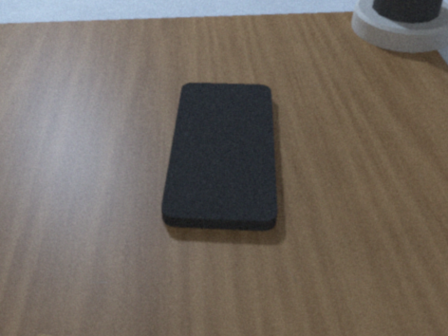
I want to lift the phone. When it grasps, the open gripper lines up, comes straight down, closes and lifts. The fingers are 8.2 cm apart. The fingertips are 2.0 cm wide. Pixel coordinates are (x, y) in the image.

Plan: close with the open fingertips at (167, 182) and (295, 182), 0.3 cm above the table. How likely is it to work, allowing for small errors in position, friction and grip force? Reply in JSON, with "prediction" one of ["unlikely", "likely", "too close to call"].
{"prediction": "too close to call"}
